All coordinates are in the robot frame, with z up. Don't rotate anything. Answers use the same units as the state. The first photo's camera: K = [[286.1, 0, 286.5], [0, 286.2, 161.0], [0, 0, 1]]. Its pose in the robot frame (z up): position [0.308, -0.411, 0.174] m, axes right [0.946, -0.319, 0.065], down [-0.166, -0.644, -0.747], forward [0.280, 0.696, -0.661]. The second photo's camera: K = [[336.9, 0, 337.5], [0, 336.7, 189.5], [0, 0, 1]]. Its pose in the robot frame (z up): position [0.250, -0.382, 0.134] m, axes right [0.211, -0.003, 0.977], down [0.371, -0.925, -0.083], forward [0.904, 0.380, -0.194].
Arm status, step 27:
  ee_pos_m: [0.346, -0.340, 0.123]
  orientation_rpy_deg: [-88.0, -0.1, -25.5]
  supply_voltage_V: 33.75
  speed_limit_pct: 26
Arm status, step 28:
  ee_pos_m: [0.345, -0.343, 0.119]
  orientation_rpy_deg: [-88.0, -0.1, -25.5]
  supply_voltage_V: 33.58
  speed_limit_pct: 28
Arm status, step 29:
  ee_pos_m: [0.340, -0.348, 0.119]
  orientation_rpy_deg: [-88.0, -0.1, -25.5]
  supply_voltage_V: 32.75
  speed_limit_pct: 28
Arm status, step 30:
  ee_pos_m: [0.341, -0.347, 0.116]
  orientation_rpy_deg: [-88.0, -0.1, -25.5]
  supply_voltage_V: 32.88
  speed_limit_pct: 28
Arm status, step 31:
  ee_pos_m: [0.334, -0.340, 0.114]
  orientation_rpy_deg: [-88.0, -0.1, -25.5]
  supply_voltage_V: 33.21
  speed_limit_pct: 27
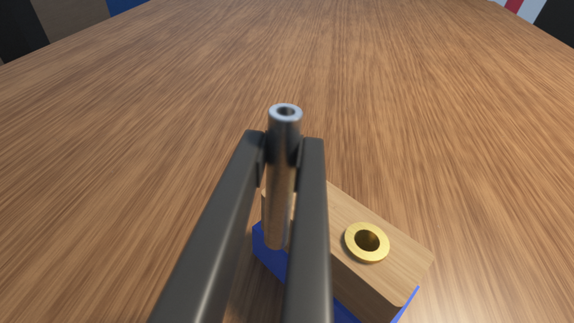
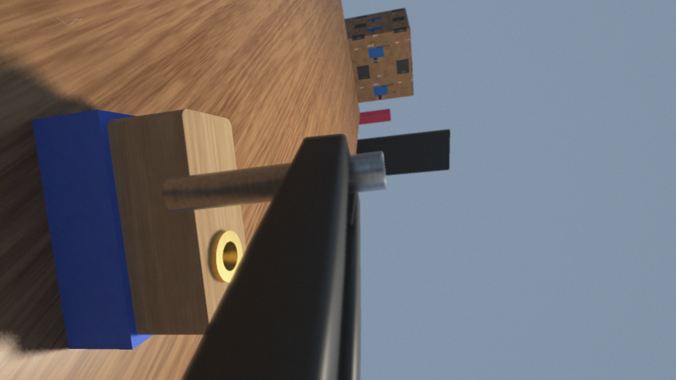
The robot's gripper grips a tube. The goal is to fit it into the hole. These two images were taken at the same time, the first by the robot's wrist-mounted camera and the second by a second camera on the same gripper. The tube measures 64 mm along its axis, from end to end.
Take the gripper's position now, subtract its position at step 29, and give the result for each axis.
[-0.006, 0.008, -0.005]
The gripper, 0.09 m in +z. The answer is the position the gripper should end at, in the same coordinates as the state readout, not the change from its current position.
[0.334, -0.340, 0.204]
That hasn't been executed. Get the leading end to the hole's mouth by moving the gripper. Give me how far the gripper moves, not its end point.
[0.040, -0.011, -0.002]
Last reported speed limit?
27%
